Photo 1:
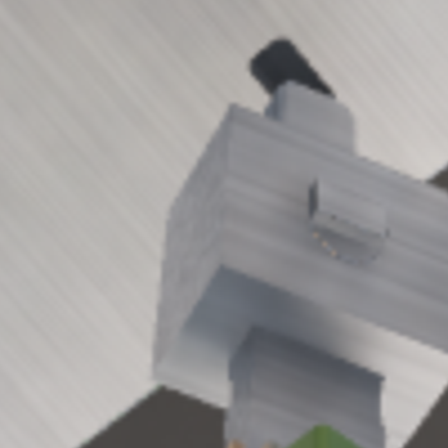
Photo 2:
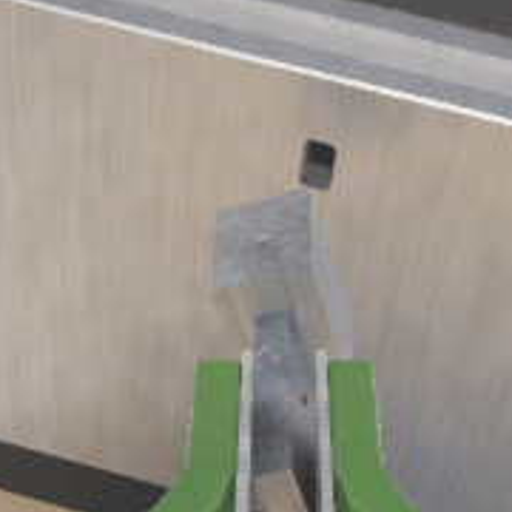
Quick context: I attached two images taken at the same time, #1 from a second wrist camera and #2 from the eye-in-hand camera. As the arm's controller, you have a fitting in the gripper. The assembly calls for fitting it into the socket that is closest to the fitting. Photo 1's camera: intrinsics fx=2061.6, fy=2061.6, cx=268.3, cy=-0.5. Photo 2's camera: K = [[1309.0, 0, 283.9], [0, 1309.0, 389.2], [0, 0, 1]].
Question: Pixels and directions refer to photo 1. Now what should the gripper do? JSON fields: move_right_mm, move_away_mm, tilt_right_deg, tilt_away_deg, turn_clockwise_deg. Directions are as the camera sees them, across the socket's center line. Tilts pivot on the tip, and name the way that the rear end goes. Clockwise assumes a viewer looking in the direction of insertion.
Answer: {"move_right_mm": -1.3, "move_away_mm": 1.1, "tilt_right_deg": 3, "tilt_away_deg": -19, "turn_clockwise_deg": 25}

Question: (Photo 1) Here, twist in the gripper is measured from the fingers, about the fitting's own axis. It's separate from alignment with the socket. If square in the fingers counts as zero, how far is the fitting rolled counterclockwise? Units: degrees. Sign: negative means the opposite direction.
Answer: 17

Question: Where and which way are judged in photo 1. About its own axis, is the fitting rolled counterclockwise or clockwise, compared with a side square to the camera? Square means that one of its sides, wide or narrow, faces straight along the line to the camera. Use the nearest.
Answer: clockwise
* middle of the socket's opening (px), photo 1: [292, 83]
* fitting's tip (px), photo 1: [309, 104]
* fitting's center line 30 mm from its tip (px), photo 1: [306, 351]
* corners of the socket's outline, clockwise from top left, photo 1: [242, 64], [283, 32], [342, 102], [301, 133]
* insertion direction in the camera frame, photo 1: [0.00, -0.22, 0.97]
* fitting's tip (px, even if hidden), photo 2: [285, 212]
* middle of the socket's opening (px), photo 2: [317, 165]
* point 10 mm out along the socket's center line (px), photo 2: [299, 211]
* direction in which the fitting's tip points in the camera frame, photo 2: [0.00, -0.58, 0.81]
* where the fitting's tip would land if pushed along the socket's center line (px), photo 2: [305, 163]
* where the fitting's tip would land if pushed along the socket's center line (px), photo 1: [307, 70]

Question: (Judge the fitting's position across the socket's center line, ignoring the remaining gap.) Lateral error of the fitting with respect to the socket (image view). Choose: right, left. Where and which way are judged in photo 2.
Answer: Left

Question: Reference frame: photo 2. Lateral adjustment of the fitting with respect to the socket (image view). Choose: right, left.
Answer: Right

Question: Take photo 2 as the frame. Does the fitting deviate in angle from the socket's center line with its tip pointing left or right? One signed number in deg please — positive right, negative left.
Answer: -10

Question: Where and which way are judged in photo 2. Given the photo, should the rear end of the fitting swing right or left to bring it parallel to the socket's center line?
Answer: left
